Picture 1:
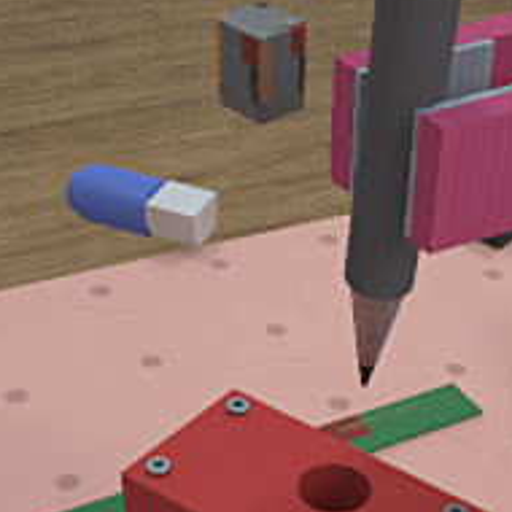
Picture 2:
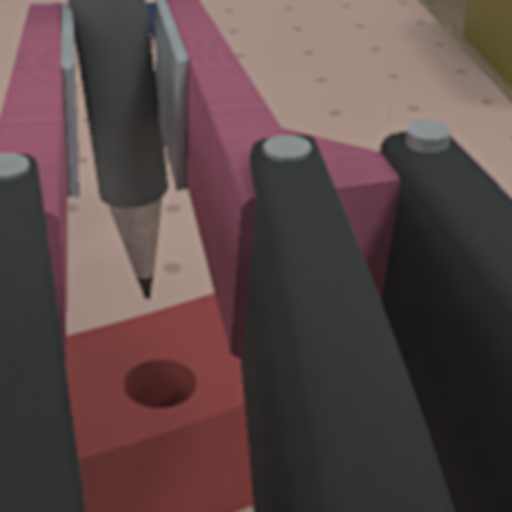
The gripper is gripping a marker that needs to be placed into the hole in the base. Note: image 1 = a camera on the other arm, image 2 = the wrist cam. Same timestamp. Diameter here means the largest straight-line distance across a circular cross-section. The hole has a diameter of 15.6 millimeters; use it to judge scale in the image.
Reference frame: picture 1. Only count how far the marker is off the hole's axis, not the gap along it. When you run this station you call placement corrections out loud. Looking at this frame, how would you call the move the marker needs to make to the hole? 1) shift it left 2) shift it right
1
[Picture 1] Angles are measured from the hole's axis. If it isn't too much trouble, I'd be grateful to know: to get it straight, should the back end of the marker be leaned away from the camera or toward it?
Away
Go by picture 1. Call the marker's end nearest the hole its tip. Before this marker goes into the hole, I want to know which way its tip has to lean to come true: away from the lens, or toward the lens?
Toward the lens
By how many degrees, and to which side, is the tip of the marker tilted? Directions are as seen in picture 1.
3° to the left
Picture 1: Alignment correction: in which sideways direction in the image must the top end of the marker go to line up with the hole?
Left
